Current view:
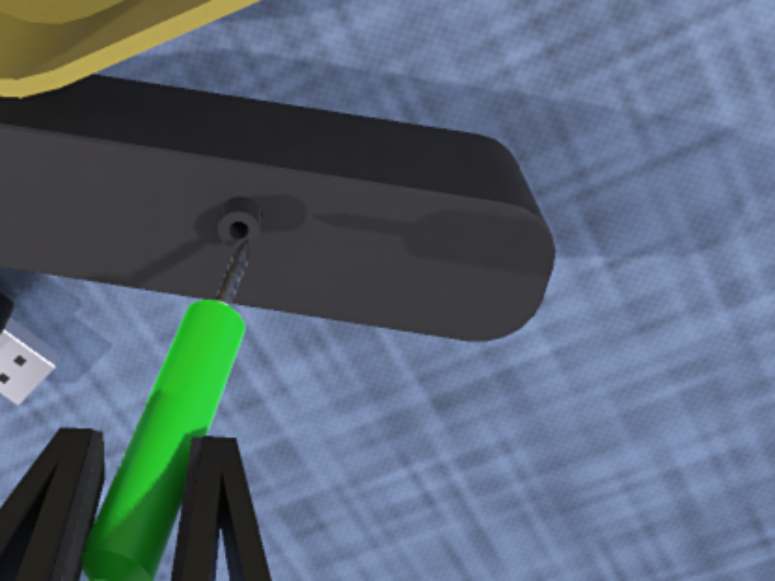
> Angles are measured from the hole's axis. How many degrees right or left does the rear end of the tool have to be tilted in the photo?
11° right.

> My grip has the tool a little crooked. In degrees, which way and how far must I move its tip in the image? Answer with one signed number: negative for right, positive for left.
11°

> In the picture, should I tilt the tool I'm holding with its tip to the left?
Yes

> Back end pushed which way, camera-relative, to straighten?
Toward the camera.

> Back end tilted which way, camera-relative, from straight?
Away from the camera.

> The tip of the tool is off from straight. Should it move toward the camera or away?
away

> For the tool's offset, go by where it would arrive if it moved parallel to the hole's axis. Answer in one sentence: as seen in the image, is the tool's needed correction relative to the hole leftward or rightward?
Its needed correction is leftward.
